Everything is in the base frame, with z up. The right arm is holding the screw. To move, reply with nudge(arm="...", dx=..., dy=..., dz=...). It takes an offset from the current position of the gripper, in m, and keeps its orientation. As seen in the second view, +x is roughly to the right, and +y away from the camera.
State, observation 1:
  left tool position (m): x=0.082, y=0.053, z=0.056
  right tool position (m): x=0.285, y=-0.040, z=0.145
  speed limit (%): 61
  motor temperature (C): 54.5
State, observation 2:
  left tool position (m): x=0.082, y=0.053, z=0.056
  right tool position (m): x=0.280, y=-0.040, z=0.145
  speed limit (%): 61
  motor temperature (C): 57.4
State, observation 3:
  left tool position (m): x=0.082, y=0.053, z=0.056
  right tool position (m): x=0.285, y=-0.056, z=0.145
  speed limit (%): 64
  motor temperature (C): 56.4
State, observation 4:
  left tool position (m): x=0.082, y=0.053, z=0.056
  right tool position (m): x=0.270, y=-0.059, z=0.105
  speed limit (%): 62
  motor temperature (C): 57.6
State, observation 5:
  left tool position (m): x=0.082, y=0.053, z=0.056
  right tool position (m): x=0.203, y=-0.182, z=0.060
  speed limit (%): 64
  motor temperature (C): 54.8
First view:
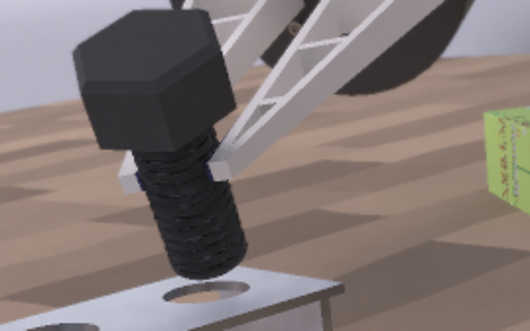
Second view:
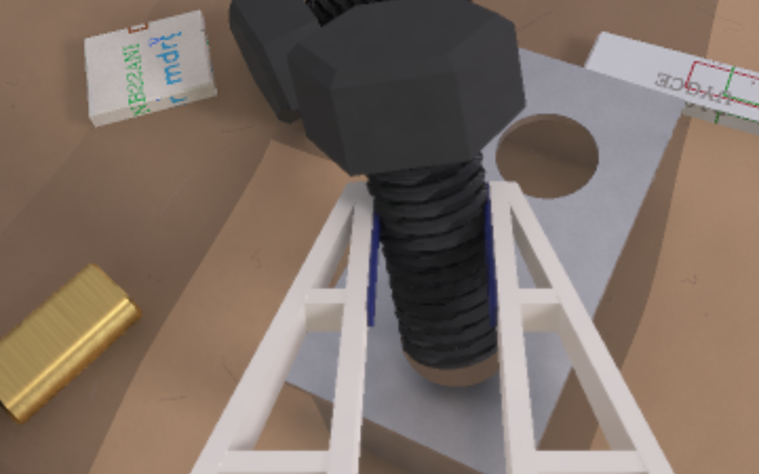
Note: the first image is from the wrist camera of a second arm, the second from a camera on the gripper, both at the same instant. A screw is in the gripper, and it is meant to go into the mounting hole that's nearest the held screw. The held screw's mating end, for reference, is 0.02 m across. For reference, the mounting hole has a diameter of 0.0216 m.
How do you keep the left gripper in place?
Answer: nudge(arm="left", dx=0.000, dy=0.000, dz=0.000)

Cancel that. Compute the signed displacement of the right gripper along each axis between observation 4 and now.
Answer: x=-0.067, y=-0.123, z=-0.045
